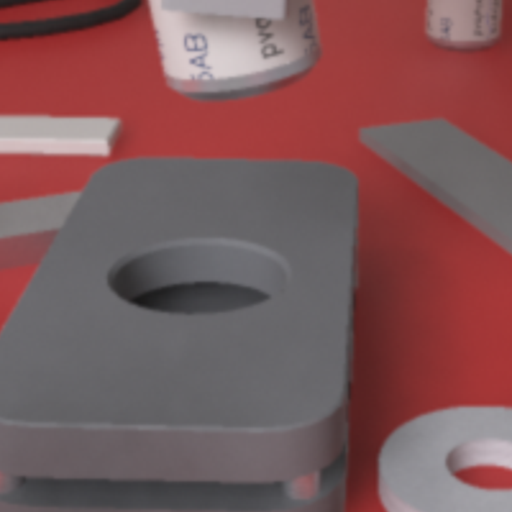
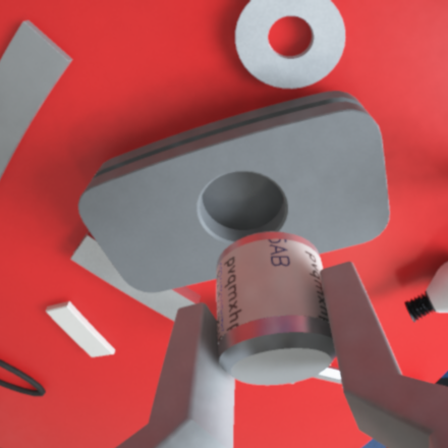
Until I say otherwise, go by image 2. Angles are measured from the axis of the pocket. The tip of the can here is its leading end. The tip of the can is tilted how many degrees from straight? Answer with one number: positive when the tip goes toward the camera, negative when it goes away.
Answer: +10.1°
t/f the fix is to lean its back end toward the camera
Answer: true
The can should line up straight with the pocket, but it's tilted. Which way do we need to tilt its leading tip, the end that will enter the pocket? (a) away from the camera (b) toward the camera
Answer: a
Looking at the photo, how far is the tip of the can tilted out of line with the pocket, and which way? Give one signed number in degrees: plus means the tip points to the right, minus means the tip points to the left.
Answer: -3.2°
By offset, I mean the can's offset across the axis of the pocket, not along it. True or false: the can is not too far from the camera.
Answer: True
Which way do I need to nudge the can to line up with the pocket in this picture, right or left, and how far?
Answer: Left, 6 mm
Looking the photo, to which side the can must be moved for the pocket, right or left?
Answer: Left
